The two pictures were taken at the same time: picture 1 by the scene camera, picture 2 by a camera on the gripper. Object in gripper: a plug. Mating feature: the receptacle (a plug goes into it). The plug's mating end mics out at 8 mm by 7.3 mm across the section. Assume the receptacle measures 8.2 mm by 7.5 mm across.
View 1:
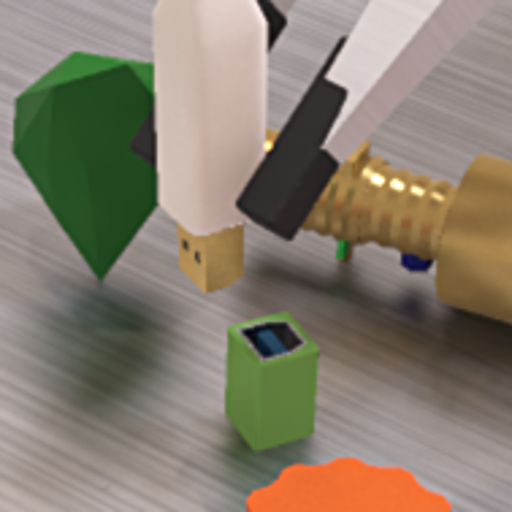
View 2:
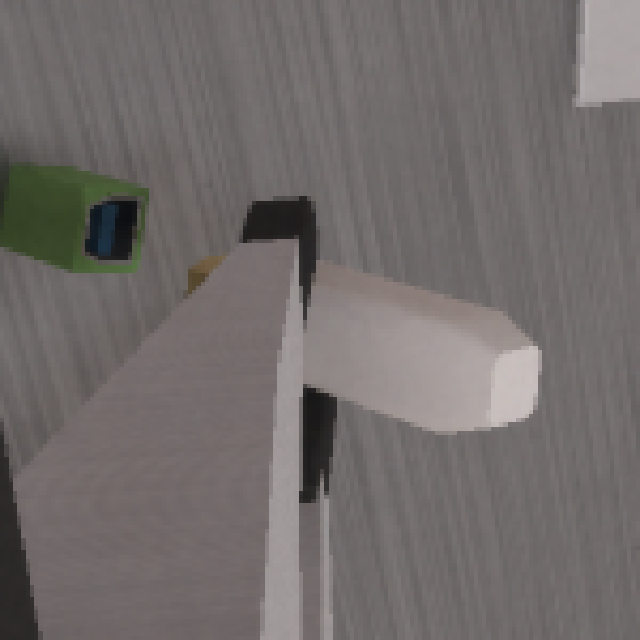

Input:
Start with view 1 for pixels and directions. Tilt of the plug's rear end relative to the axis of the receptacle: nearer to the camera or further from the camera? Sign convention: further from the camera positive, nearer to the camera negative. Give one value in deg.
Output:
-1
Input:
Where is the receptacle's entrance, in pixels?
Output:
(273, 338)
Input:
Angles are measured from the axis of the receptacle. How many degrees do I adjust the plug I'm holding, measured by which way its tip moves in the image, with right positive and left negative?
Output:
-2°
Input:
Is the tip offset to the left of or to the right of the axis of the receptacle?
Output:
Left
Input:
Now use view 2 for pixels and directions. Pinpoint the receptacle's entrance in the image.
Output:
(111, 229)
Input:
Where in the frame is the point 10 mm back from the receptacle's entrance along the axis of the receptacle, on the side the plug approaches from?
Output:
(159, 244)
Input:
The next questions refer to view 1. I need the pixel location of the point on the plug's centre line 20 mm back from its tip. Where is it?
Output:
(211, 162)
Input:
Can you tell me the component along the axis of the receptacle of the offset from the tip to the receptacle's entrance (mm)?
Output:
11
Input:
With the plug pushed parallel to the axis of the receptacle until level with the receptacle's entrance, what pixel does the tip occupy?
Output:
(211, 332)
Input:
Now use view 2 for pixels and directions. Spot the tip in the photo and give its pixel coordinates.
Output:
(206, 286)
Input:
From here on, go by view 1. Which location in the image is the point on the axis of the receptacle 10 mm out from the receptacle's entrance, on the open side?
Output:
(276, 285)
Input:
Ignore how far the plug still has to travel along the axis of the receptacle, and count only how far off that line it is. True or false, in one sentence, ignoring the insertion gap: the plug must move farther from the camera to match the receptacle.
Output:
False, it must not move farther from the camera.
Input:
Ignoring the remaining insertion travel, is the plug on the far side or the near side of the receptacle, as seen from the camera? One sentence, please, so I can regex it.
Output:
It is on the far side.
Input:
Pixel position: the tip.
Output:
(213, 274)
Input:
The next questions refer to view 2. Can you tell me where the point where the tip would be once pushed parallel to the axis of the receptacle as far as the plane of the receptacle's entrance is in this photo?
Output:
(154, 269)
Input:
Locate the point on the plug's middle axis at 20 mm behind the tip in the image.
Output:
(318, 322)
